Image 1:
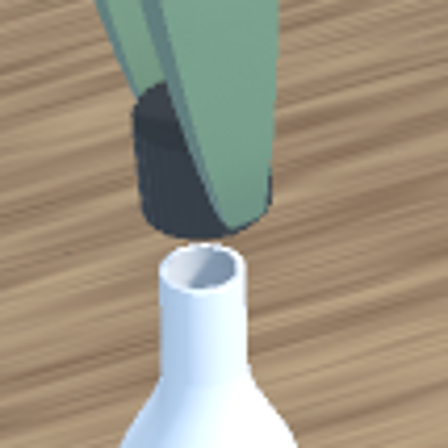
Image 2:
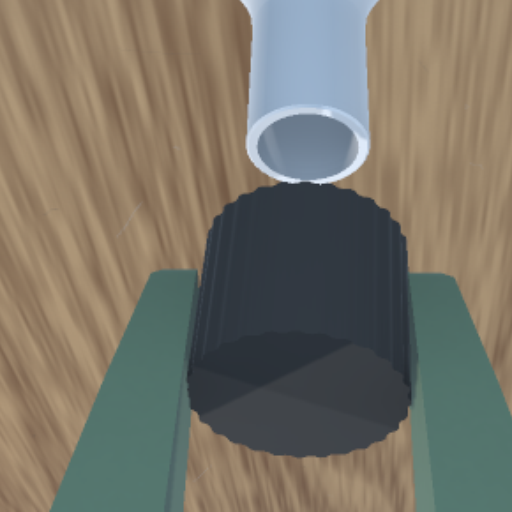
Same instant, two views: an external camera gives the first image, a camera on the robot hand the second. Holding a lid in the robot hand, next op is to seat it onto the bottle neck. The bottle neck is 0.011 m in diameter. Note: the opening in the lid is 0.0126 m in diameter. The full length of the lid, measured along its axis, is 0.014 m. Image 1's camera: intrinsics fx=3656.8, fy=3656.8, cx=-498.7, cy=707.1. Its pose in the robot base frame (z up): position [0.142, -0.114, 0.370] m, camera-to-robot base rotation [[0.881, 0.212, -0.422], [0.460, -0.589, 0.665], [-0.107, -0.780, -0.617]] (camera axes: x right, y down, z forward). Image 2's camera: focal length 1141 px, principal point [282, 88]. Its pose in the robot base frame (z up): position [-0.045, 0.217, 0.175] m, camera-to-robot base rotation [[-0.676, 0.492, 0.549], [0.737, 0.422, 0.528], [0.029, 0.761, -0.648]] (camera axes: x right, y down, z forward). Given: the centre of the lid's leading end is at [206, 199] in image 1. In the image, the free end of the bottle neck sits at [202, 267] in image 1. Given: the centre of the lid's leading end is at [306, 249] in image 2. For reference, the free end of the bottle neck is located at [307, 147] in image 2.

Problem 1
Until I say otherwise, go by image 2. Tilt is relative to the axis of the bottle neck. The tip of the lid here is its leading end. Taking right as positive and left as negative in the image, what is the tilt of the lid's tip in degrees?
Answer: 2°
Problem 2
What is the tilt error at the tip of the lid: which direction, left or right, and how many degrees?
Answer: Right, 2°
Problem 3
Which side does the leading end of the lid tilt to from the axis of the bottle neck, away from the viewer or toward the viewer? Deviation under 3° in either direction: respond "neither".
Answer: Away
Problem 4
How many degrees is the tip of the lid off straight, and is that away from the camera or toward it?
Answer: 4°, away from the camera
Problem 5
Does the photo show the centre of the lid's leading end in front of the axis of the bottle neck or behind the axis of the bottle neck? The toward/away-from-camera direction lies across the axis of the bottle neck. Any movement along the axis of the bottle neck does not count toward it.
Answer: Behind
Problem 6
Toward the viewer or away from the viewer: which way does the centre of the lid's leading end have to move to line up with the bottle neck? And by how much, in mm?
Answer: Toward, 0.8 mm
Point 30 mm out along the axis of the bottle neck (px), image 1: [196, 69]
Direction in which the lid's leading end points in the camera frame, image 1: [0.21, 0.69, 0.70]
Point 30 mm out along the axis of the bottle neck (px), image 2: [305, 472]
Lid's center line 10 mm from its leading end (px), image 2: [300, 351]
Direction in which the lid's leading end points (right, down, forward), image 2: [0.06, -0.67, 0.74]
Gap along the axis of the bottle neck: 10.4 mm
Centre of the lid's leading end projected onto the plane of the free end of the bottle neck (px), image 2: [307, 154]
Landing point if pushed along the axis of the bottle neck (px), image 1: [208, 265]
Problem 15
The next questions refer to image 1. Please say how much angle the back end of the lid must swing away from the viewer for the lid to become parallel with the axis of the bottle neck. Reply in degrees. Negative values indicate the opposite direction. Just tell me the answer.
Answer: +4
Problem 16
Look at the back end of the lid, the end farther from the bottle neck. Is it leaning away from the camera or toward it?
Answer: Toward it
